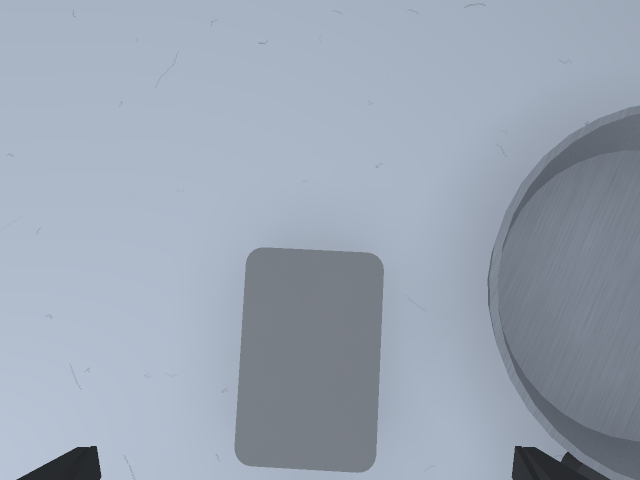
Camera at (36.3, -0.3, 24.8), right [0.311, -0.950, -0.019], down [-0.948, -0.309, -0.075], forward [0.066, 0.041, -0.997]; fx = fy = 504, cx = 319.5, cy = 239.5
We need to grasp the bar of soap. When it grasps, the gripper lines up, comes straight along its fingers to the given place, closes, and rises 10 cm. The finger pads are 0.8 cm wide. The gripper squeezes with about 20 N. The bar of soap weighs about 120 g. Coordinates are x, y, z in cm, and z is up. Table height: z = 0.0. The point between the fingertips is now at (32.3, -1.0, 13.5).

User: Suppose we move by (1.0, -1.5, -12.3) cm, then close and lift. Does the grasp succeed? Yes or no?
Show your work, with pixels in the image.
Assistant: Open fingertips: (258, 354) and (453, 354)
Their height above the table: 1.2 cm
Way in: a finger hits the bar of soap at (252, 383).
Answer: No

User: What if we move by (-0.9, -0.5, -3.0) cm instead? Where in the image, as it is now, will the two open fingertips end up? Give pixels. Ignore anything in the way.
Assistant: (153, 460) and (480, 461)

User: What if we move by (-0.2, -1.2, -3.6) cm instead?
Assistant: (193, 435) and (506, 434)

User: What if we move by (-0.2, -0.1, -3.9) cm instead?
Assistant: (160, 420) and (464, 420)
